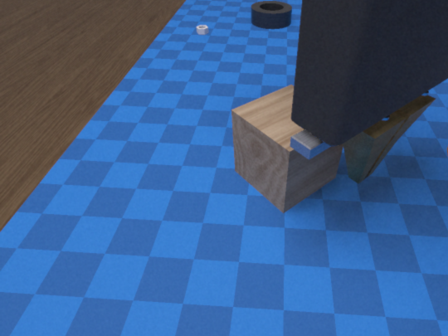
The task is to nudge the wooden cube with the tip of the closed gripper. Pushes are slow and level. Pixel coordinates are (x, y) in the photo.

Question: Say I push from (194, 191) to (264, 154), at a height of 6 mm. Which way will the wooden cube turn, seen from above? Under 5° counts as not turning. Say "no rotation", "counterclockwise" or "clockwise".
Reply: clockwise
